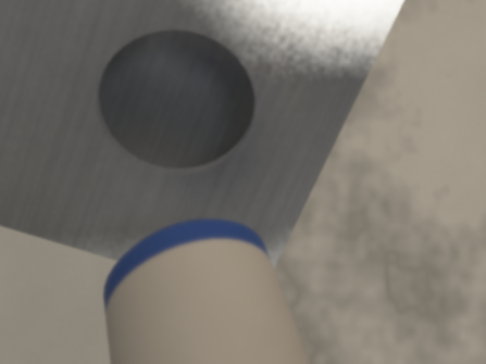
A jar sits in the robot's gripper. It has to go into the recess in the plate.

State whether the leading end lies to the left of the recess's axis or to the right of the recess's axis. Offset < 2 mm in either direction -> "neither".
Right
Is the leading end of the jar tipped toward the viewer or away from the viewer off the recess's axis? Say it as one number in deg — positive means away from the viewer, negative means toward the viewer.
-12
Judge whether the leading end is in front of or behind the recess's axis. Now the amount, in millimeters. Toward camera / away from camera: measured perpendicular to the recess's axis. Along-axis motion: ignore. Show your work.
Leading end at [185, 267], recess at [176, 105]
Gap along the axis ≈ 20.7 mm
Pushed straight in, it lands at [194, 197]
Its miss has a component of 88.7 px away from the viewer
Scale that way ≈ 4.67 px/mm
Offset = 88.7 / 4.67 = 19.0 mm
Final answer: Behind, 19.0 mm
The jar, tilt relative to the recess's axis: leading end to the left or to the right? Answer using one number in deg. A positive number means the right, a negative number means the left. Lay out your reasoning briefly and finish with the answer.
Leading end at [185, 267]
10 mm back along its center line: [199, 322]
If it were straight, that would be at [180, 312]
The difference has a component of 21.1 px to the right
At about 6.68 px/mm, that's 21.1 / 6.68 = 3.2 mm
Its rear end leans asin(3.2 / 10) = 19° that way, so its leading end points to the left
Final answer: -19
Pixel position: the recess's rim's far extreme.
[165, 173]
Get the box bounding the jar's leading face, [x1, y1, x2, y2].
[115, 218, 251, 312]
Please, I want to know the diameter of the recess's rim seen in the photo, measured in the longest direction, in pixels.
159 px
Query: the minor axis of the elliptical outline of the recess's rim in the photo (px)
143 px
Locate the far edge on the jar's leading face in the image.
[172, 312]
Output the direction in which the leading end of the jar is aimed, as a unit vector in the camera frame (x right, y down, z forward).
[-0.32, -0.52, 0.79]
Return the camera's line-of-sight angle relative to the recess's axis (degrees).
25°
